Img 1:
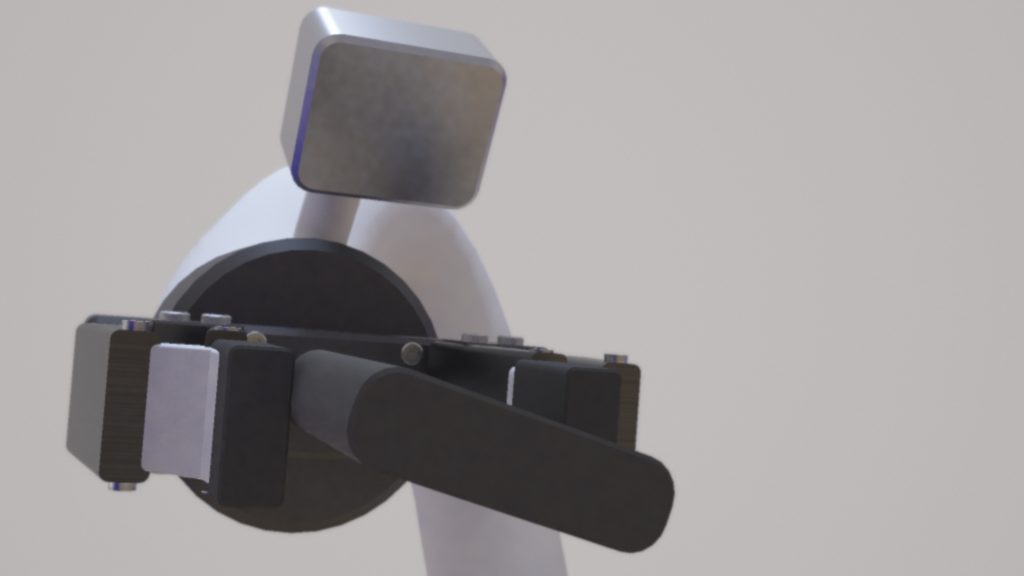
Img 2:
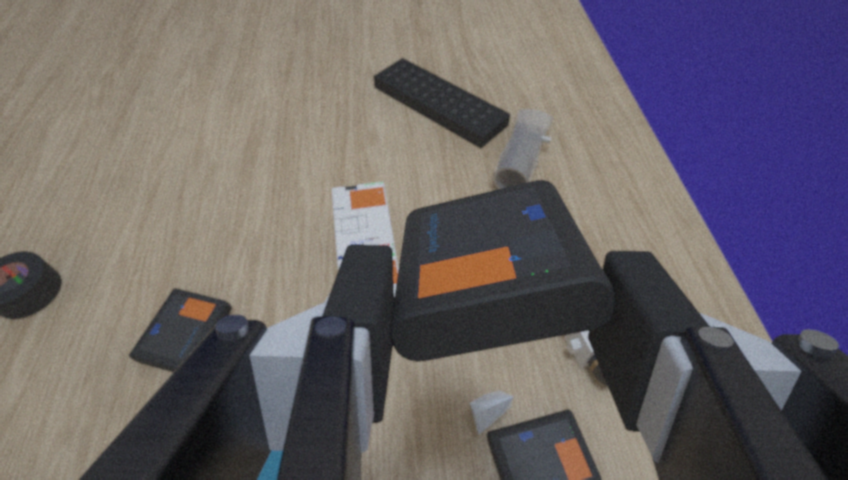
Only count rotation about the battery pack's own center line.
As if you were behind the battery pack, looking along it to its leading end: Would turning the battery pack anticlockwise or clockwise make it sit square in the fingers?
Clockwise

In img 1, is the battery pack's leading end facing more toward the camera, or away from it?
Toward

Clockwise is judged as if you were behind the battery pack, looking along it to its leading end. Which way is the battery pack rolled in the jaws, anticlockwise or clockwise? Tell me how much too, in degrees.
Anticlockwise, 16 deg
